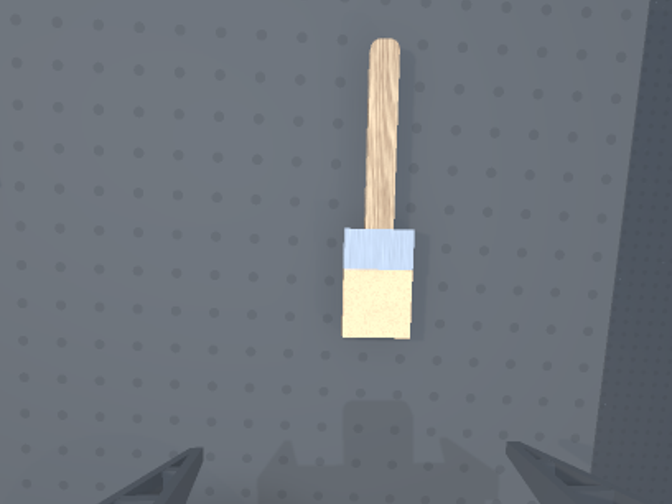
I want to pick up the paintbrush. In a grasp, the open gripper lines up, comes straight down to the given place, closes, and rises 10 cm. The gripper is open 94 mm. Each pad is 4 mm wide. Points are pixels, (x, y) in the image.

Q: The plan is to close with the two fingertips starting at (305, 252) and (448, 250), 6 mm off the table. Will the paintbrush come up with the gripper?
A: Yes.
